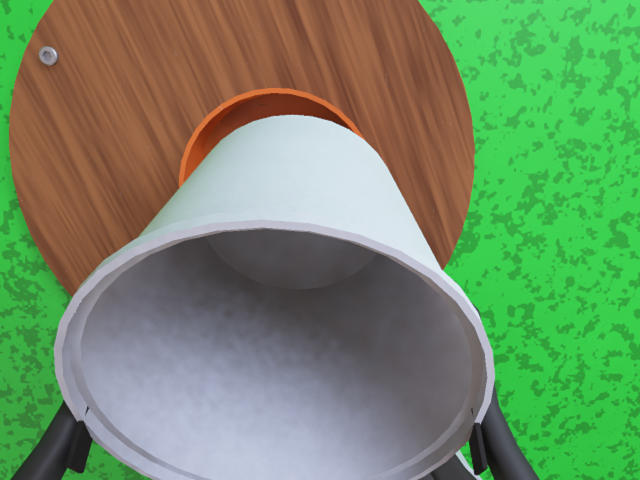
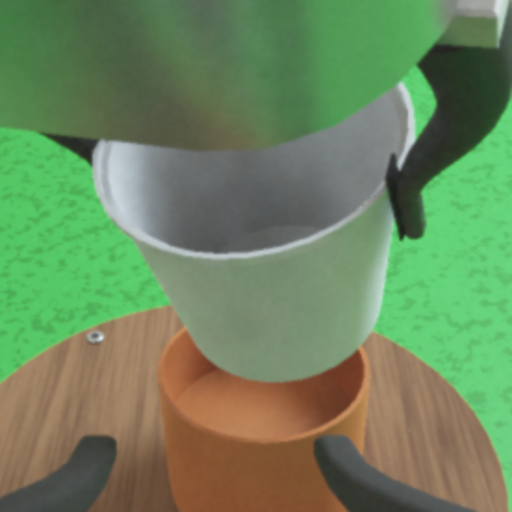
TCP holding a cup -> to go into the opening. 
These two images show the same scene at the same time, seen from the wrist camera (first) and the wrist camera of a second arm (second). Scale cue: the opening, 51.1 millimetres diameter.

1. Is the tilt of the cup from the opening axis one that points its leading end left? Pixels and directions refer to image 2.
no

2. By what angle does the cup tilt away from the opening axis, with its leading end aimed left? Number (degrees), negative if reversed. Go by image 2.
-7

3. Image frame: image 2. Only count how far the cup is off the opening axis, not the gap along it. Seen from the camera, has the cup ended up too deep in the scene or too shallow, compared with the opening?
Too shallow

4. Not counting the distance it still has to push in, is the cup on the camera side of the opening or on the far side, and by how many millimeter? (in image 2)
On the camera side, 2 mm.

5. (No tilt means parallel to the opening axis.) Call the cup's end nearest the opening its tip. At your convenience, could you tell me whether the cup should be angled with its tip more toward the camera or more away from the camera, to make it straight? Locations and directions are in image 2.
Toward

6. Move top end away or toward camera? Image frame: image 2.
away
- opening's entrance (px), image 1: (278, 191)
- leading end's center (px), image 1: (295, 212)
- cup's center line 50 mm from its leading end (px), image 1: (276, 399)
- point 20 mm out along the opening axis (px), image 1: (273, 208)
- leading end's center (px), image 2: (281, 298)
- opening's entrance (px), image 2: (262, 366)
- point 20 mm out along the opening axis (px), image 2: (261, 302)
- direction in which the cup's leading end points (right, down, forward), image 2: [0.20, 0.55, 0.81]
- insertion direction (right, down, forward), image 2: [0.06, 0.77, 0.64]
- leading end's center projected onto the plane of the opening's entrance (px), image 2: (281, 371)
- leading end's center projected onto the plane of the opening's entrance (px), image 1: (298, 192)

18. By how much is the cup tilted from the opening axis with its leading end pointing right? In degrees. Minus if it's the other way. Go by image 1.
1
